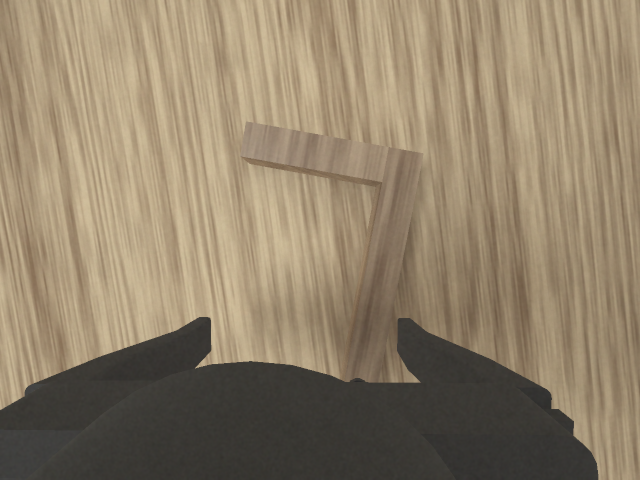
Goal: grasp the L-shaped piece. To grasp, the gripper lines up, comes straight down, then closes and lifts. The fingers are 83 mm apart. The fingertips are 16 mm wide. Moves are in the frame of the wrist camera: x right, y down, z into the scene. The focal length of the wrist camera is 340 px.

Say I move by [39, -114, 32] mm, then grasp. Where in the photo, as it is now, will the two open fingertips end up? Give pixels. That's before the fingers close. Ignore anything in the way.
[301, 108] and [456, 106]

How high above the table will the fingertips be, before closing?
8 mm

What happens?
The fingers miss it, and close on air.
